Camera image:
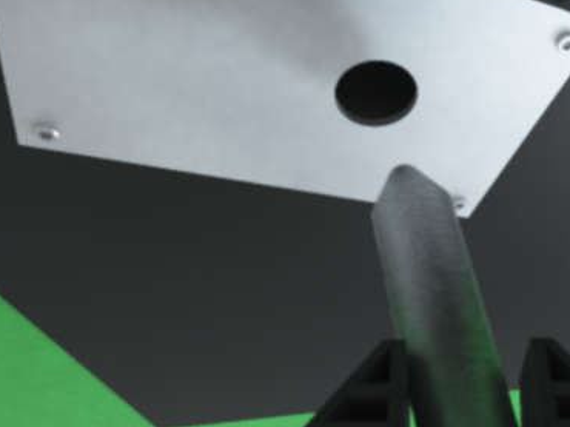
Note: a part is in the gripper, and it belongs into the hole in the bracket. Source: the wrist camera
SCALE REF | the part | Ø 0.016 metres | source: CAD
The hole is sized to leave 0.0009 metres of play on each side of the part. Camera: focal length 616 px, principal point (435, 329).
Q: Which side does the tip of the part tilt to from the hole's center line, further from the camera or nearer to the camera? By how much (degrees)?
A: Further, 2°
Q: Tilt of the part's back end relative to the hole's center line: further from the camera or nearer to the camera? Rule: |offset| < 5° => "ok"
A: ok
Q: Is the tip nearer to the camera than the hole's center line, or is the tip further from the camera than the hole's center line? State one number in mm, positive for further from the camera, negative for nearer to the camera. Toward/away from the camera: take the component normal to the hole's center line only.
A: 2.7
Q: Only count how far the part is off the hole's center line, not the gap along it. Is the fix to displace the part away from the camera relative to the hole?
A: No
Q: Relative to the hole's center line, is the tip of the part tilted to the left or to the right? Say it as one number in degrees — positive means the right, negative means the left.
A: -5
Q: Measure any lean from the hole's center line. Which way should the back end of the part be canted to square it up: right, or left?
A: It should be canted left.
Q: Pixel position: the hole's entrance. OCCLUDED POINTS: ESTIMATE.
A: (376, 95)
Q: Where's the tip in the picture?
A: (403, 174)
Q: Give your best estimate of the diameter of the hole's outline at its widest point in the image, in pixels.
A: 84 px
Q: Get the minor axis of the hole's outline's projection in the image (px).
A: 67 px
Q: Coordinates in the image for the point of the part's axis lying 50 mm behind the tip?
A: (460, 403)
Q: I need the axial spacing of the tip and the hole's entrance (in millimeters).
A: 19.7 mm
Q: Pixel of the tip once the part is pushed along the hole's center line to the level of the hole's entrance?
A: (393, 103)
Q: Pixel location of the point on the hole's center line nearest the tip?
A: (385, 167)
